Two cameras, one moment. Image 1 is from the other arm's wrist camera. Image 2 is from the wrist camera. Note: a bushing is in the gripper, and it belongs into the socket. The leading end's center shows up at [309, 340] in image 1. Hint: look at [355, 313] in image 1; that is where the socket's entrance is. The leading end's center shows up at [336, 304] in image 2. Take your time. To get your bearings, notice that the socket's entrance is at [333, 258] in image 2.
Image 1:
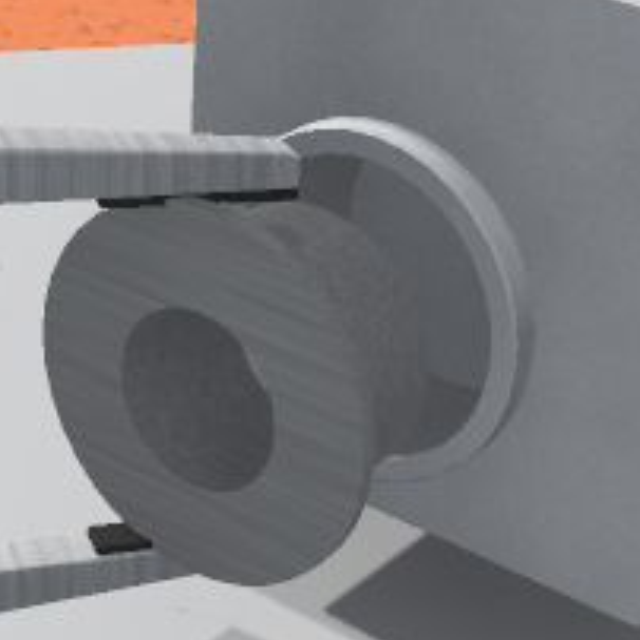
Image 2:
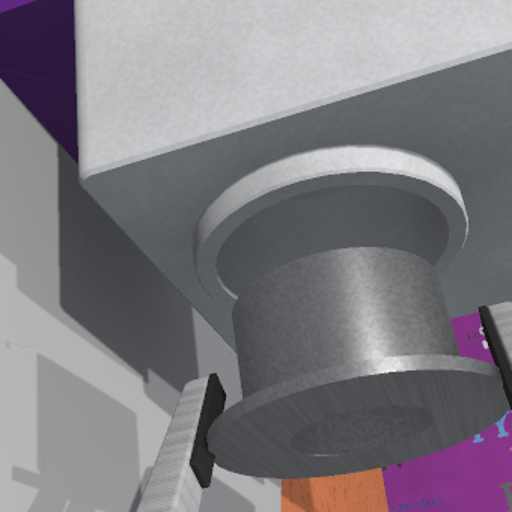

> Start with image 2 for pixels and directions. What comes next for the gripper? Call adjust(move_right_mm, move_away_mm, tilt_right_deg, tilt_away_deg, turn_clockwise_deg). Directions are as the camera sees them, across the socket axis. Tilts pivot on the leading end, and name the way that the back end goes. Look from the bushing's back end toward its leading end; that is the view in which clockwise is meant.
adjust(0.9, 0.4, 0, 0, 0)
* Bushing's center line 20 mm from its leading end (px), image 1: [205, 397]
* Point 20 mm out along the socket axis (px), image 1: [256, 366]
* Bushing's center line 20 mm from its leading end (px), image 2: [359, 422]
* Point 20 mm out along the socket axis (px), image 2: [354, 368]
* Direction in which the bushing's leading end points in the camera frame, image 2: [-0.17, -0.90, 0.41]
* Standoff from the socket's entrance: 8.8 mm
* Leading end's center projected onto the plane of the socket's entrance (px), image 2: [327, 258]
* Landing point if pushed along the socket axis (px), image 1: [351, 318]
